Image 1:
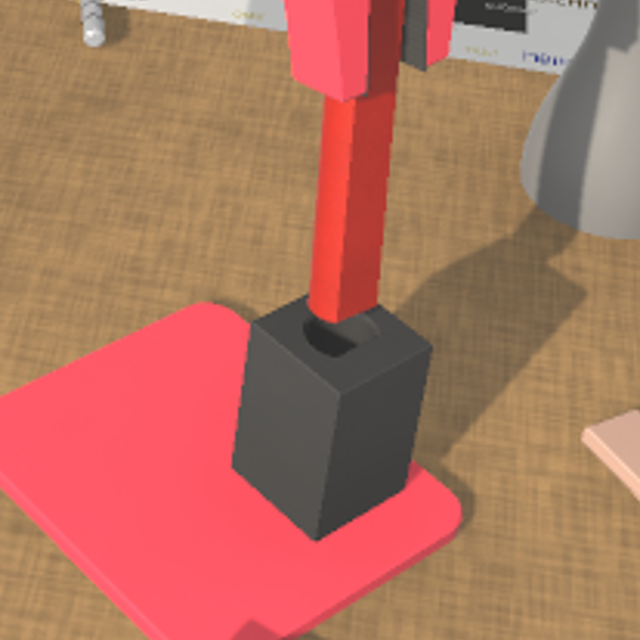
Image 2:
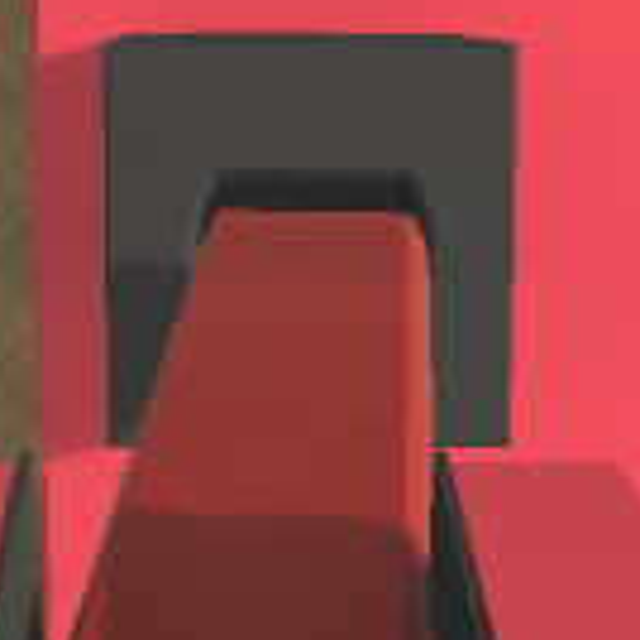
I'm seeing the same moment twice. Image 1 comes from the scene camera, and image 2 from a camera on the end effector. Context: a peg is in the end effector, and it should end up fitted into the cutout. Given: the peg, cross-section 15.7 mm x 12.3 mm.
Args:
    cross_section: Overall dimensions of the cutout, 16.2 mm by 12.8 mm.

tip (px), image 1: (342, 309)
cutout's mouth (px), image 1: (342, 332)
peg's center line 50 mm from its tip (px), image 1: (359, 106)
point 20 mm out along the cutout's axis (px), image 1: (353, 262)
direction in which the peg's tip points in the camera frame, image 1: [-0.05, 0.93, 0.37]
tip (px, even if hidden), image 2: (314, 270)
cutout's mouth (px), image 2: (311, 246)
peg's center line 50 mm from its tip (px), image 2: (267, 570)
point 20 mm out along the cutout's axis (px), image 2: (322, 283)
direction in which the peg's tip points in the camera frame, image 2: [0.08, -0.47, 0.88]
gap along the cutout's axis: 6 mm
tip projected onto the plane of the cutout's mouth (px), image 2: (311, 260)
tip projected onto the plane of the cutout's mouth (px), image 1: (339, 330)
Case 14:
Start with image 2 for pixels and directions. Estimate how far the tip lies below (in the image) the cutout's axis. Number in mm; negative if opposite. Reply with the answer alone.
1
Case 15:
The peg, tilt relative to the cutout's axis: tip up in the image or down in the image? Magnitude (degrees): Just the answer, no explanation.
up, 9°
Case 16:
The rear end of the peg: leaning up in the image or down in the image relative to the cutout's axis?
down
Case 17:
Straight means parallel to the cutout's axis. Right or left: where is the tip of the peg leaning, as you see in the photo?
right
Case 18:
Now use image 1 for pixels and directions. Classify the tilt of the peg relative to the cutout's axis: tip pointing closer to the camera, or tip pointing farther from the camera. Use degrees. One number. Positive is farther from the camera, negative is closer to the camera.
-9
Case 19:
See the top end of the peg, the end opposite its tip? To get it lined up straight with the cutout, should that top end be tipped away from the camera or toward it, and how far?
Toward the camera, 9 degrees.
